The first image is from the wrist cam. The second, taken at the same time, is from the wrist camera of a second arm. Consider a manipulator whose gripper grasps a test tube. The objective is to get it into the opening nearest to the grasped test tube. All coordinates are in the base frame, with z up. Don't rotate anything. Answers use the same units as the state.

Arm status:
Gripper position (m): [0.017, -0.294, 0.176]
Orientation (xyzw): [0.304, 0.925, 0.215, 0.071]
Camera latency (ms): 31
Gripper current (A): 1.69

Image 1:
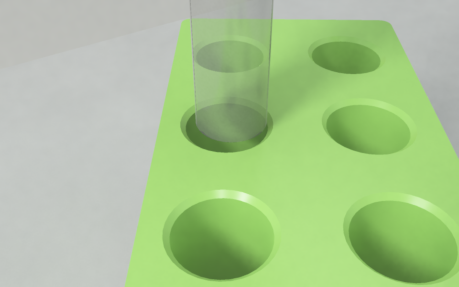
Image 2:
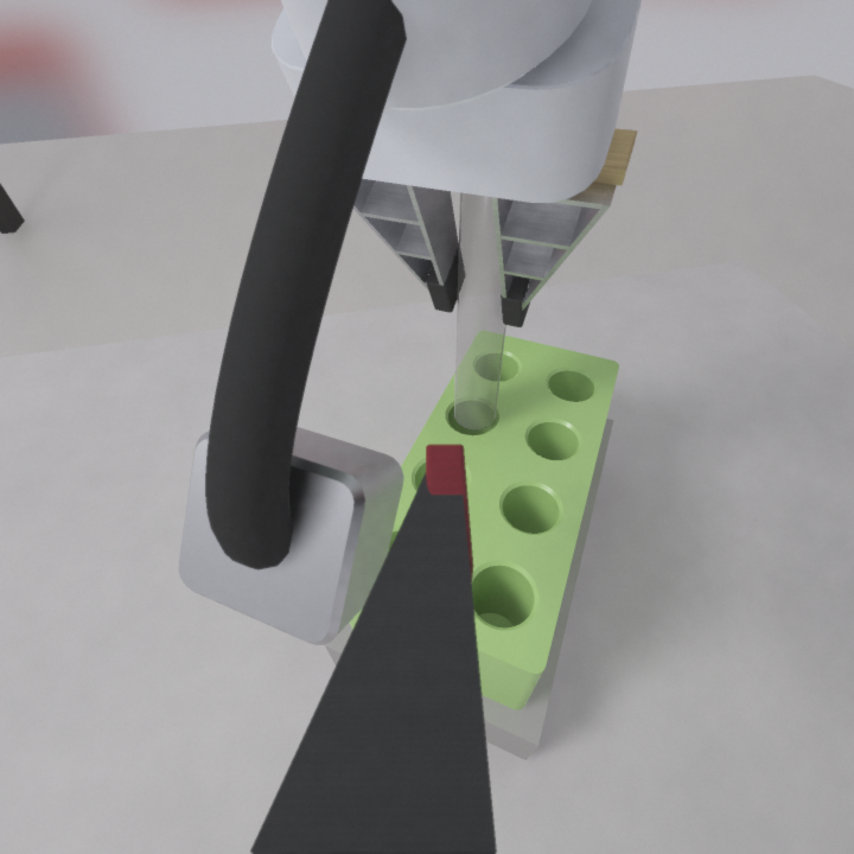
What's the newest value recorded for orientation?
[0.304, 0.925, 0.215, 0.071]

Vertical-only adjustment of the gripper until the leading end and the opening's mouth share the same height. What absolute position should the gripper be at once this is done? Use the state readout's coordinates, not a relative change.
[0.017, -0.294, 0.176]

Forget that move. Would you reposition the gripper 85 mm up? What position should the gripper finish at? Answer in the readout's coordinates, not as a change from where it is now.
[0.017, -0.294, 0.261]
